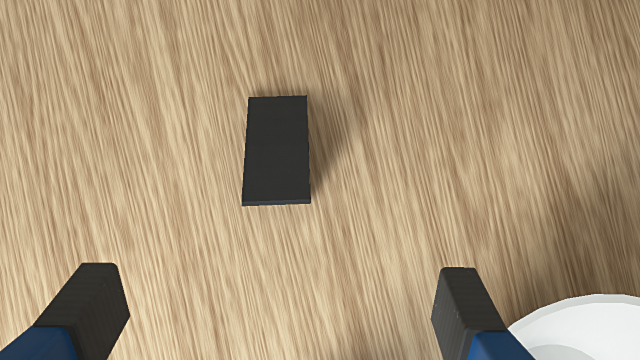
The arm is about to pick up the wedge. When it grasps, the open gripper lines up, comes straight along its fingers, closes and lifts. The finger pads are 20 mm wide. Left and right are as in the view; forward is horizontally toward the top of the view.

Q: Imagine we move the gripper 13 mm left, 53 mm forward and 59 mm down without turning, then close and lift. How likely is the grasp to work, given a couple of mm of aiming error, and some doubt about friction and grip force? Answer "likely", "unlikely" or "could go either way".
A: could go either way

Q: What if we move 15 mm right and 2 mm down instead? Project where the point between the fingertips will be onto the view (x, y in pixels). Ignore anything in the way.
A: (329, 290)

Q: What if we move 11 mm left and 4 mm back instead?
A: (243, 305)

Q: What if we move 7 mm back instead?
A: (280, 315)

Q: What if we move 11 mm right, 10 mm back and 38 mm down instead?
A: (315, 294)
